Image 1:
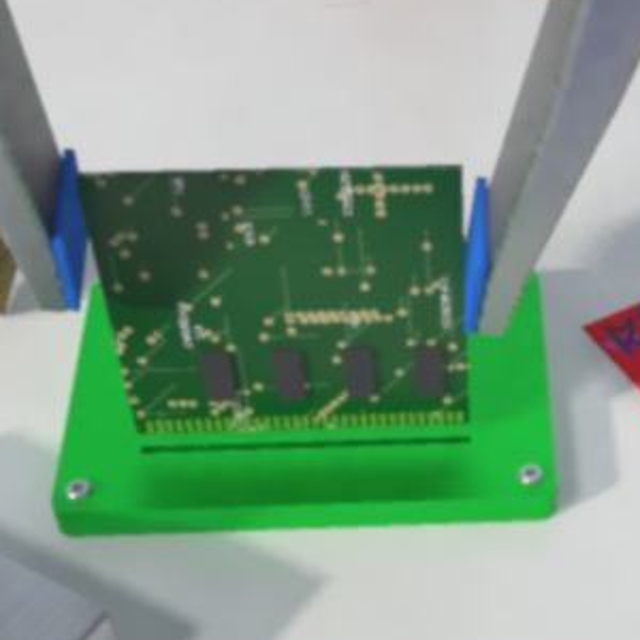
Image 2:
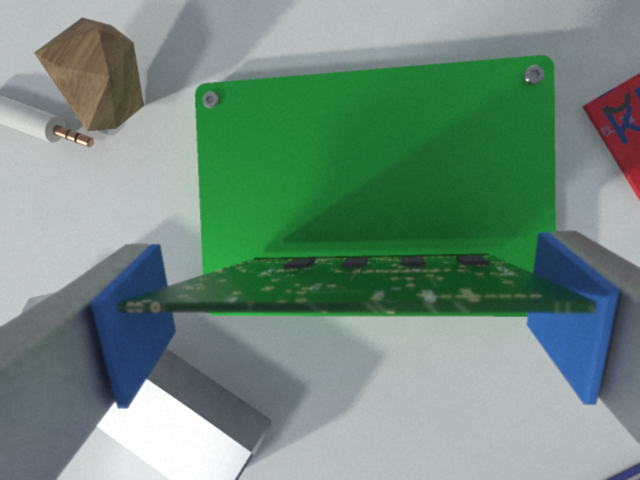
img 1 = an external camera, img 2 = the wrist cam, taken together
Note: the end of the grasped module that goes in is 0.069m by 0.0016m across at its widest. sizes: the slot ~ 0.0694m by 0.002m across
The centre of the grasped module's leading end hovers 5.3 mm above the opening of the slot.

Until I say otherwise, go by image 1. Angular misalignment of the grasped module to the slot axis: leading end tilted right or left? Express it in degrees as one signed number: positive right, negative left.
0
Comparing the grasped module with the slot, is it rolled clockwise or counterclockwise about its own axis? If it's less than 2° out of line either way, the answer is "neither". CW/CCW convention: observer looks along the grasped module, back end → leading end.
neither
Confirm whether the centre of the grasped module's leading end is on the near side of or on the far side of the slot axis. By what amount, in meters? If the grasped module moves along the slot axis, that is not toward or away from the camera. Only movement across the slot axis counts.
0.0001 m to the far side
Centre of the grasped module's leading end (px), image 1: (304, 426)
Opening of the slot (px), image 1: (307, 444)
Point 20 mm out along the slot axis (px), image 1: (298, 376)
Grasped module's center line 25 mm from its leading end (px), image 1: (292, 339)
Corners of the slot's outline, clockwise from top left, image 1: (146, 446), (466, 436), (466, 443), (145, 453)
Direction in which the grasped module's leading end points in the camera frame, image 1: [-0.03, 0.66, 0.75]
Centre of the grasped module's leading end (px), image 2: (365, 260)
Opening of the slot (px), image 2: (366, 259)
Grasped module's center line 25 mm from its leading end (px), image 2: (358, 271)
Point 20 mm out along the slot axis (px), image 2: (362, 266)
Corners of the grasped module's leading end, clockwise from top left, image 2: (253, 259), (487, 255), (487, 261), (253, 265)
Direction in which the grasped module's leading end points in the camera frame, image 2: [0.16, -0.06, 0.99]
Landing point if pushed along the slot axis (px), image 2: (366, 258)
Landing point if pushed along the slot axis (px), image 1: (307, 444)
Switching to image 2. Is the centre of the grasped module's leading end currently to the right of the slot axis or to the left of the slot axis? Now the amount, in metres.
0.0000 m
